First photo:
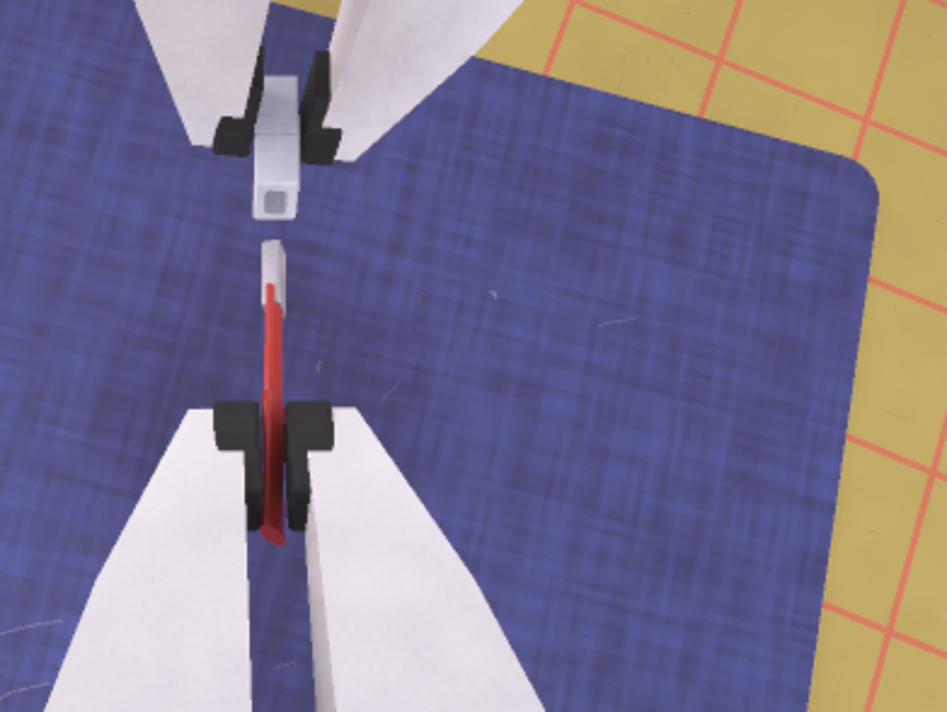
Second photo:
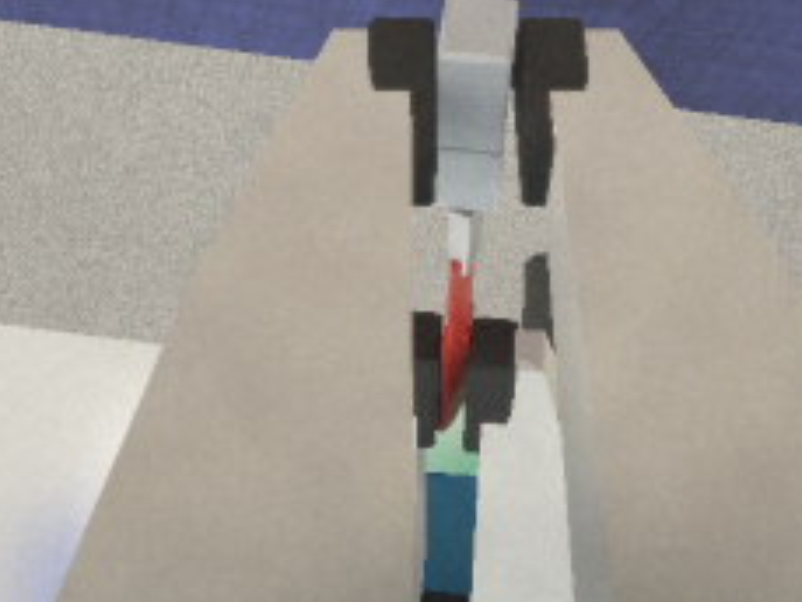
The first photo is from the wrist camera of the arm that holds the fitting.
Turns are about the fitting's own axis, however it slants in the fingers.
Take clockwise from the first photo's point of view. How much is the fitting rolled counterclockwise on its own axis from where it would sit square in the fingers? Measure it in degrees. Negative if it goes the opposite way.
+17.0
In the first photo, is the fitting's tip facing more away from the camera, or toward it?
Away
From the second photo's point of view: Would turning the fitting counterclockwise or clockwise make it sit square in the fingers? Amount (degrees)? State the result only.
Counterclockwise, 17.0 degrees
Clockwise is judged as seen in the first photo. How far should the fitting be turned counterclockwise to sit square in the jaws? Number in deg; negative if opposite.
-17.0
